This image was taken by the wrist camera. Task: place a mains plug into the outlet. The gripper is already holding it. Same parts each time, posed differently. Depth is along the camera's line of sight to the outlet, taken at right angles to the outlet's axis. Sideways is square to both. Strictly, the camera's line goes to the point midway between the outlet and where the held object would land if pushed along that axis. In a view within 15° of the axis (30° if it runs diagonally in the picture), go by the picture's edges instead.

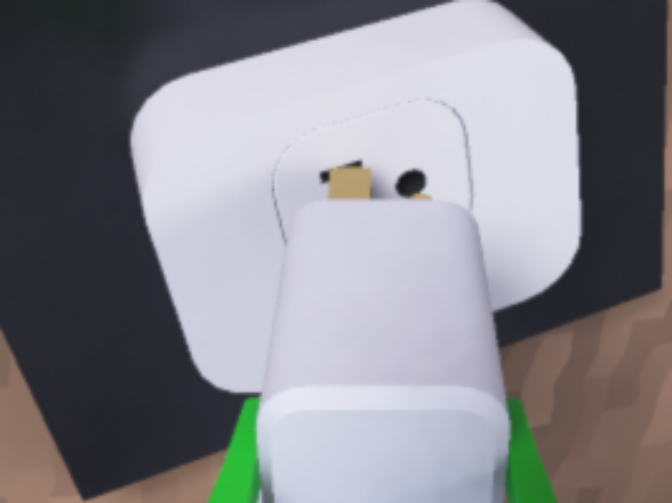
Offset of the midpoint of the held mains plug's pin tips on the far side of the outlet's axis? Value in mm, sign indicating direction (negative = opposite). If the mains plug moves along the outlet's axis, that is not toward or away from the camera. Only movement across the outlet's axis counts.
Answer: 0.1
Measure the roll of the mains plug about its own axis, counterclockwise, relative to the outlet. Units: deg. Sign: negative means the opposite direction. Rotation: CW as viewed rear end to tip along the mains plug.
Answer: -8.7
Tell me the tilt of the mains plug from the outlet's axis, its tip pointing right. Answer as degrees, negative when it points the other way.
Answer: 16.5
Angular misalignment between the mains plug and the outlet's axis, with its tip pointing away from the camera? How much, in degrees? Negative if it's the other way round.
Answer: 9.5
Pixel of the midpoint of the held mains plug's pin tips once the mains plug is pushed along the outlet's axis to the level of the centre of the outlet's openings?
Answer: [378, 194]

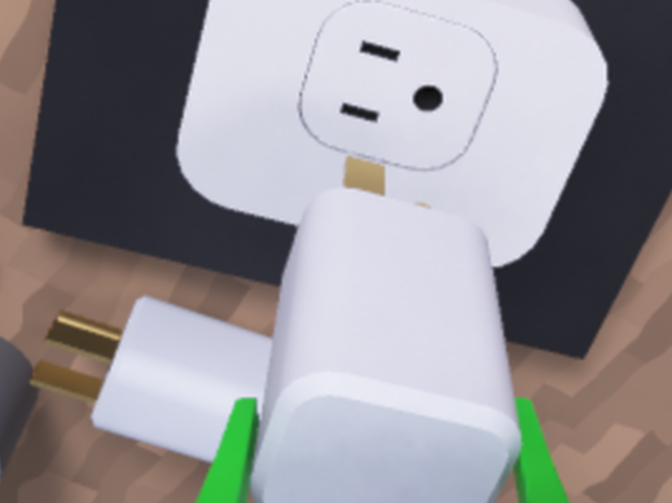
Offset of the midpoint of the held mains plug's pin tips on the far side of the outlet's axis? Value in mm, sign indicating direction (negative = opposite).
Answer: 8.1
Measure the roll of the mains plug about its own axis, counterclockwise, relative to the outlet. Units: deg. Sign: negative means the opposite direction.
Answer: -0.3
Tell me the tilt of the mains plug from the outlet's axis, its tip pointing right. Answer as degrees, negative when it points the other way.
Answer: -0.1
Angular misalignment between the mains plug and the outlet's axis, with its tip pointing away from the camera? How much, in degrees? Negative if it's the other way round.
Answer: 0.1
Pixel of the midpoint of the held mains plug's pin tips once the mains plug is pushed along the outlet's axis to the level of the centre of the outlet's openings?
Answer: [384, 129]

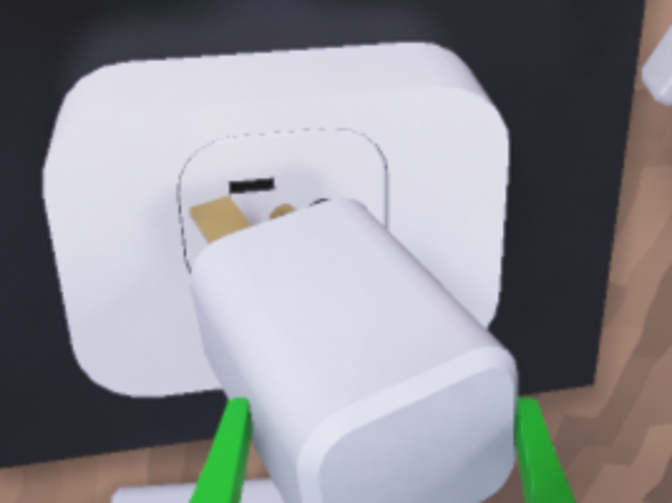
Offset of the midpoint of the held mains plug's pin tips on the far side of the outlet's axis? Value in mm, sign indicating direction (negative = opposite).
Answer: -0.7
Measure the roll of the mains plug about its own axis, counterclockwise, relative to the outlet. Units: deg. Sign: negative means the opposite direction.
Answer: 4.8
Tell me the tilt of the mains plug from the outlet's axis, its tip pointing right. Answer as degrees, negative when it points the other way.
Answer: -17.2
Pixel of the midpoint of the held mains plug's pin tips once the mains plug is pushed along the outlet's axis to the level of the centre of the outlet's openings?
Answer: [245, 219]

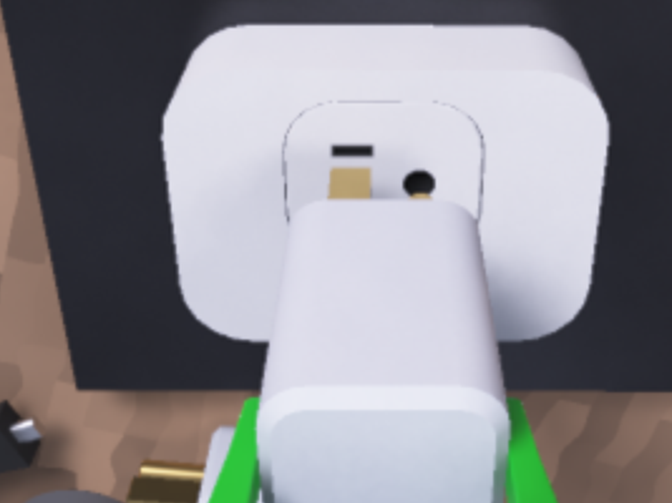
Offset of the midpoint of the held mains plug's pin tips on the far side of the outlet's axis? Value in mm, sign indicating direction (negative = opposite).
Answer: 0.0
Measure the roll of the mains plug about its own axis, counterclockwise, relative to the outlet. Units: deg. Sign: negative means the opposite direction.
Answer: 0.0
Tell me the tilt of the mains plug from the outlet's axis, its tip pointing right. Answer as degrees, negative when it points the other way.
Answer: 0.0
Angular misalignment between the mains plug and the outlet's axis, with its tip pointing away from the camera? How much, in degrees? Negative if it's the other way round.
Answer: 0.0
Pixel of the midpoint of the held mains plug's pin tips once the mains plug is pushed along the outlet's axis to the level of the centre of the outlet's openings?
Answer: [383, 183]

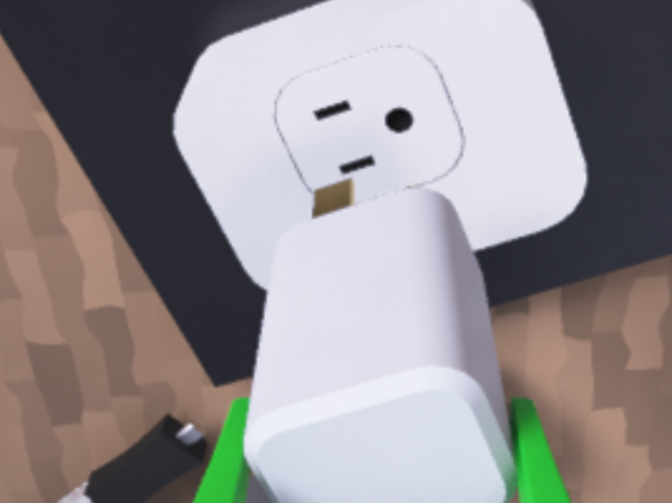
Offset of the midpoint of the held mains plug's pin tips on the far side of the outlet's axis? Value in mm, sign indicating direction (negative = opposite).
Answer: -1.9
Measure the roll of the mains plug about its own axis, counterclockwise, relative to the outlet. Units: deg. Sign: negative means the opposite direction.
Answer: -0.1
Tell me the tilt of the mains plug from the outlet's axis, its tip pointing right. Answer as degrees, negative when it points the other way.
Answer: -0.7
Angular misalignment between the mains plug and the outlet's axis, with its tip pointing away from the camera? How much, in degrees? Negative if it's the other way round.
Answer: 1.0
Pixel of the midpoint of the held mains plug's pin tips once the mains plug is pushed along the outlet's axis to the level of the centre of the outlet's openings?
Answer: [380, 121]

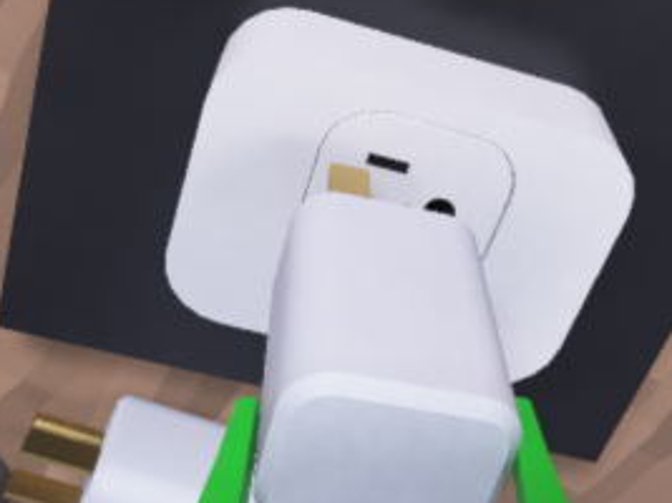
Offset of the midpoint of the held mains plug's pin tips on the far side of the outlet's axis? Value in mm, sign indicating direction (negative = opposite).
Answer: -2.0
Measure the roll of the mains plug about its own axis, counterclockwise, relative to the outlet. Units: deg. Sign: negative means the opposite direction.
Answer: 2.4
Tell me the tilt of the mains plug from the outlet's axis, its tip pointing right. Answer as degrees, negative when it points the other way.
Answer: -2.2
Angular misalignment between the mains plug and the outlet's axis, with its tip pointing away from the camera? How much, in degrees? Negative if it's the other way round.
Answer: 0.8
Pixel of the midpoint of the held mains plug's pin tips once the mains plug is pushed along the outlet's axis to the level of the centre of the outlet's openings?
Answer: [369, 193]

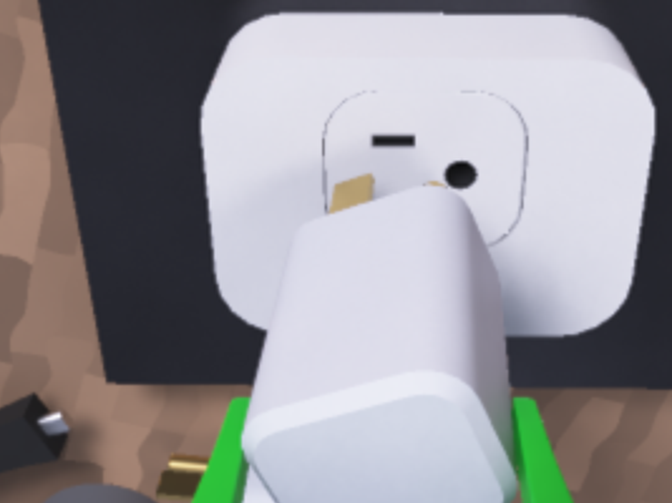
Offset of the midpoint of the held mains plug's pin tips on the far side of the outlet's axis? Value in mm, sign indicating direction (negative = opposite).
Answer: 2.3
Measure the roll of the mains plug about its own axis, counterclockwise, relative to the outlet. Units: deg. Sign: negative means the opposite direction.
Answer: 22.5
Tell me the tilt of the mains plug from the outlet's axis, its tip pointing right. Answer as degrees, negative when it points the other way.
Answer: 2.5
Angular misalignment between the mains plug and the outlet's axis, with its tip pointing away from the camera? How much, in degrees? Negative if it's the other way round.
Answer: -0.2
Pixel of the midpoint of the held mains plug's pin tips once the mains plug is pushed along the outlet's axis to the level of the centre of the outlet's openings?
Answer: [399, 187]

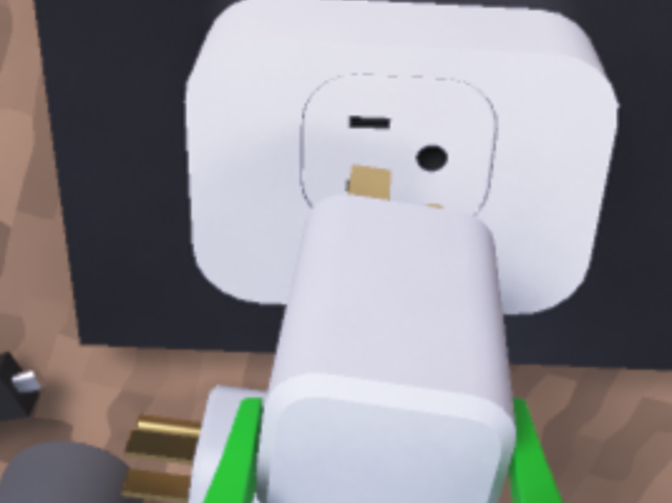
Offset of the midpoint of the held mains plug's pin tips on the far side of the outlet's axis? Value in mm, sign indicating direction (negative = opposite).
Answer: 2.2
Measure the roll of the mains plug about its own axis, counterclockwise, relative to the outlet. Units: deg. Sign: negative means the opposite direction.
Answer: -5.5
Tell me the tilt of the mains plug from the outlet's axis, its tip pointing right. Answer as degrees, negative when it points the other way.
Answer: 2.2
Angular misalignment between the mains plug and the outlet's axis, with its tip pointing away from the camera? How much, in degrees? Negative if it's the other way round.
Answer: 2.6
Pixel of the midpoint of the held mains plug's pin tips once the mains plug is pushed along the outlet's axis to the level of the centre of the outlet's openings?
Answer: [396, 167]
